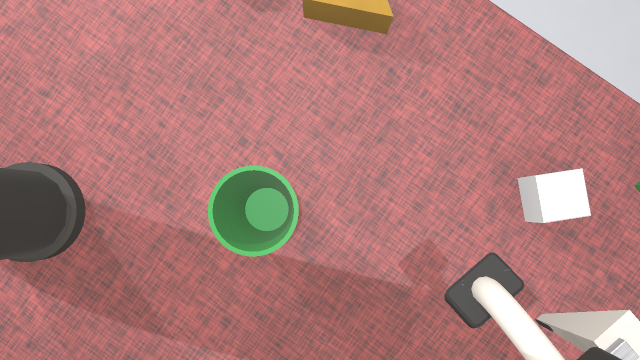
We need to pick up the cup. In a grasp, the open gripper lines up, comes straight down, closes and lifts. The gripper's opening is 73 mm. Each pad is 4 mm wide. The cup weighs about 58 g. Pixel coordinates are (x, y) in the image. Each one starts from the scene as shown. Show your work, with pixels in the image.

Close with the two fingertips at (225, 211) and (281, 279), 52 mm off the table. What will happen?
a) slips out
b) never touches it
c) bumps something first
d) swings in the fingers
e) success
Way in: a finger hits the cup at (210, 212).
Answer: c

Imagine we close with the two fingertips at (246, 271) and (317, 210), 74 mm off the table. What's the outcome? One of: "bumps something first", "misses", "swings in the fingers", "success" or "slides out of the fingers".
Way in: clear.
The fingers overlap it by 24 mm from their tips.
They meet a corner or a slope.
That's too steep for friction to hold.
Answer: slides out of the fingers

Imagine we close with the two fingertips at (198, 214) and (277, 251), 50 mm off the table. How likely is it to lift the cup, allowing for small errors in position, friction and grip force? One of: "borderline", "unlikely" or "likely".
Way in: clear.
The fingers overlap it by 48 mm from their tips.
They only catch its edge, so the first finger pushes it aside.
Answer: unlikely
